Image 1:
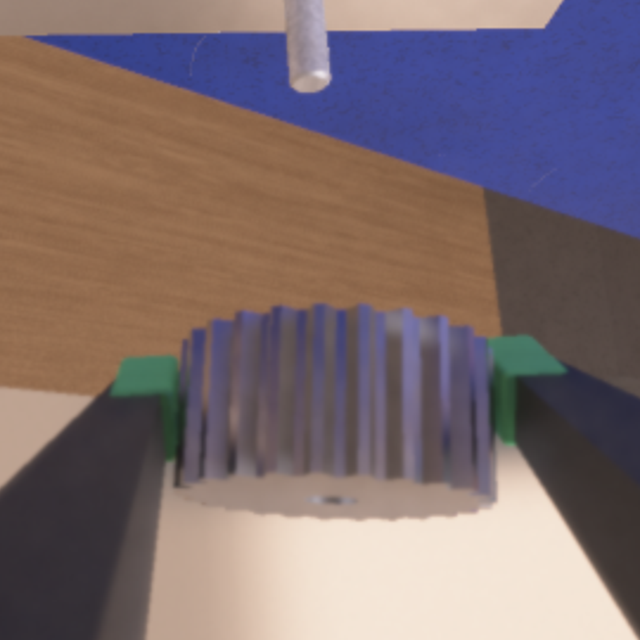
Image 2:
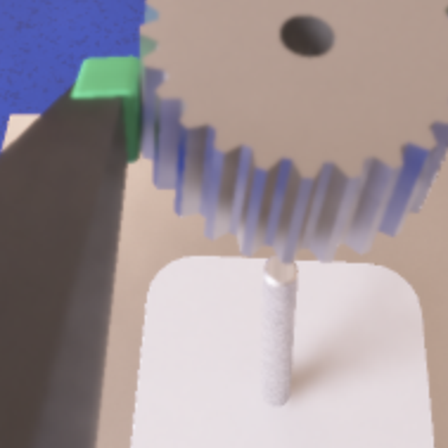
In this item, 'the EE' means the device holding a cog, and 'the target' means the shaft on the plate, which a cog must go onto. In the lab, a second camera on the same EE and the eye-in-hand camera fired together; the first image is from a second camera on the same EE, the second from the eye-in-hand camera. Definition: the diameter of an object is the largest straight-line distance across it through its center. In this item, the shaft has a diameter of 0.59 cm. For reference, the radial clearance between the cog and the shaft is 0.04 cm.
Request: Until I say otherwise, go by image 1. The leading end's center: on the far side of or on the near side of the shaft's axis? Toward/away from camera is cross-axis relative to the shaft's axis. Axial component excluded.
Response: near side
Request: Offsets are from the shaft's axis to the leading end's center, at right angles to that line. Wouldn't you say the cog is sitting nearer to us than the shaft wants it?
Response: Yes
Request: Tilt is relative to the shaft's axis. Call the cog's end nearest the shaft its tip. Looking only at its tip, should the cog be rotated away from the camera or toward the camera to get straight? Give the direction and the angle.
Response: Toward the camera, 3°
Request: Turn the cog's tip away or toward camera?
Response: toward
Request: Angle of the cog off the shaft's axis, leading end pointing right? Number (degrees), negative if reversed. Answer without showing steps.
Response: 5
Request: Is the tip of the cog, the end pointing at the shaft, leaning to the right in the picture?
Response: Yes
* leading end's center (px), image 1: x=333, y=353
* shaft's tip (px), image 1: x=310, y=84
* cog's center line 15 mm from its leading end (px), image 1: x=331, y=464
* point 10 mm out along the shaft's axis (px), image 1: x=315, y=146
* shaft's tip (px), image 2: x=280, y=269
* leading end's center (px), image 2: x=287, y=128
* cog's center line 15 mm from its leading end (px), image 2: x=302, y=59
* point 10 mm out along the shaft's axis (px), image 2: x=281, y=237
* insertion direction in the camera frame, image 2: [0.07, 0.68, 0.73]
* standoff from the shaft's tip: 41.0 mm
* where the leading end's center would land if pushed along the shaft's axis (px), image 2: x=281, y=278
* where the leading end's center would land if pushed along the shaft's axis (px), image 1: x=310, y=78
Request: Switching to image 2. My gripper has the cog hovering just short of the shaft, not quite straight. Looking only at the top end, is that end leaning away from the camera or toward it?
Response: Toward the camera.
